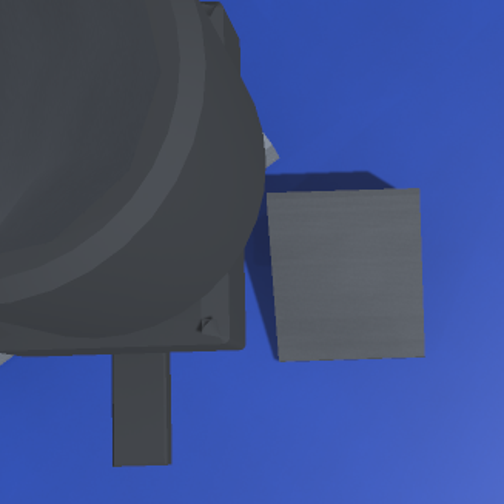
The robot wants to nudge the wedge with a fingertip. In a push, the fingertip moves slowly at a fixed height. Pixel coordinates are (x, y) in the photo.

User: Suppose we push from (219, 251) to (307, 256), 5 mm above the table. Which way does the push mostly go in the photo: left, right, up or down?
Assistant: right

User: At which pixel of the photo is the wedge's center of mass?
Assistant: (348, 257)

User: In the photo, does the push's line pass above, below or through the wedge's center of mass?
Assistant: Through it

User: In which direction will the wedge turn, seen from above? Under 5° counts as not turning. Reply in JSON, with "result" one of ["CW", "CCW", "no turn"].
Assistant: {"result": "no turn"}
